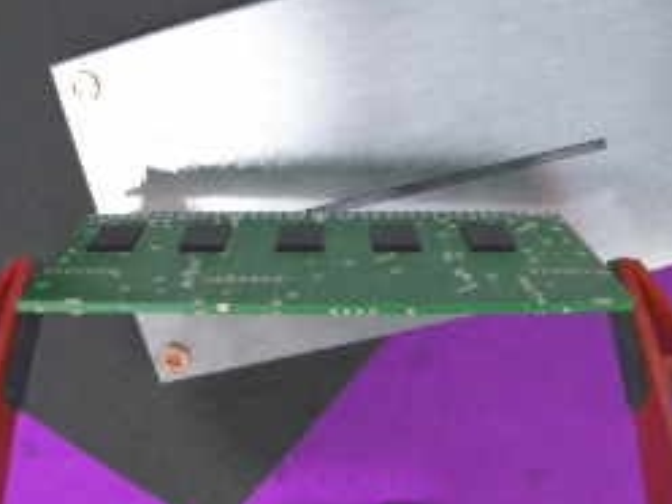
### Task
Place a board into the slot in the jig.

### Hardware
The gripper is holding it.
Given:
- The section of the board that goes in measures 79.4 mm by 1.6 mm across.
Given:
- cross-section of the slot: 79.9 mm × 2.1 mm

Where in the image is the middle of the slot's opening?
(387, 195)
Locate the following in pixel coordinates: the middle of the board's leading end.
(325, 215)
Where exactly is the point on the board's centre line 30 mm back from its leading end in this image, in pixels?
(325, 281)
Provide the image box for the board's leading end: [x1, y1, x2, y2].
[102, 211, 547, 220]
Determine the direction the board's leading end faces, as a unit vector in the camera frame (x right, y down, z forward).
[0.00, -0.33, 0.94]
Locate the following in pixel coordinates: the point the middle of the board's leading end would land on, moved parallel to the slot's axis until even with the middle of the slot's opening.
(326, 202)
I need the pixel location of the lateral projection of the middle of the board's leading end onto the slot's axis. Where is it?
(389, 207)
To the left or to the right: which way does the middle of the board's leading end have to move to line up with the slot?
right
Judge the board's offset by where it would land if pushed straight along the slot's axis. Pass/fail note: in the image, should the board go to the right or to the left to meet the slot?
To the right
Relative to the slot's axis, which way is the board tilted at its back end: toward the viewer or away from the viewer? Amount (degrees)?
0°
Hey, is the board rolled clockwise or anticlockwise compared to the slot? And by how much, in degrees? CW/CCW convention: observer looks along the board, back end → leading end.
clockwise, 15°
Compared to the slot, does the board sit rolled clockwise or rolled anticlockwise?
clockwise
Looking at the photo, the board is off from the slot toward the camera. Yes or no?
No
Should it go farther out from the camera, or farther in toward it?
Farther in toward the camera, 1 mm.
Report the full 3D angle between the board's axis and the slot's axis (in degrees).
2°
